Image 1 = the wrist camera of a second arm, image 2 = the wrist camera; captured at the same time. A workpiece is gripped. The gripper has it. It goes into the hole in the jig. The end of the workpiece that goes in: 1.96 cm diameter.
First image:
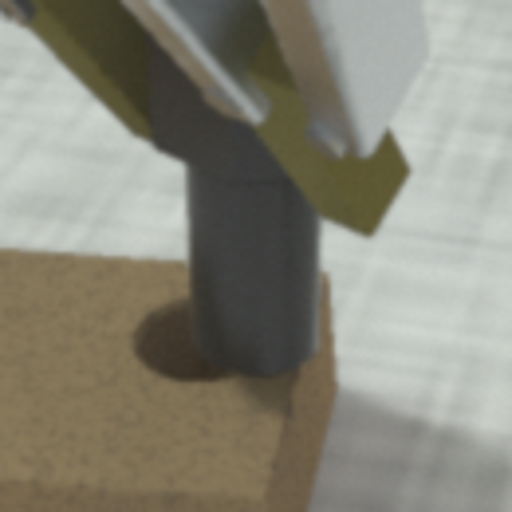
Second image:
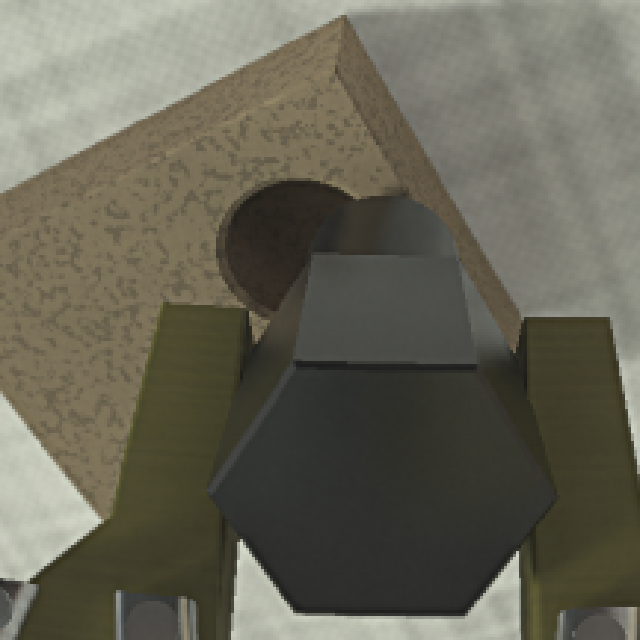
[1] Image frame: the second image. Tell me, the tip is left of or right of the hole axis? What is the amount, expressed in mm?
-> Right, 10.6 mm

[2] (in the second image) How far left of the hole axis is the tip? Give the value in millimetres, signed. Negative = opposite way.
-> -10.6

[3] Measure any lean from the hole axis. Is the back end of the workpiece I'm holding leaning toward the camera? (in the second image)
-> Yes.

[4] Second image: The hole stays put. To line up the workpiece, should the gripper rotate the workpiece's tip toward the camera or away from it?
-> Rotate the tip 8.3° toward the camera.
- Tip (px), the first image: (255, 350)
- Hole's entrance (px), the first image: (205, 337)
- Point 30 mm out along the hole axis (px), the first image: (176, 165)
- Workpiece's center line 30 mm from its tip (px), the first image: (254, 165)
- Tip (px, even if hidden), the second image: (383, 262)
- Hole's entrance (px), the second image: (302, 254)
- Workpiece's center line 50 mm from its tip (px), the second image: (382, 442)
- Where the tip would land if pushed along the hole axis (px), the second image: (383, 255)
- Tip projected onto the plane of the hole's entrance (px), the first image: (256, 361)
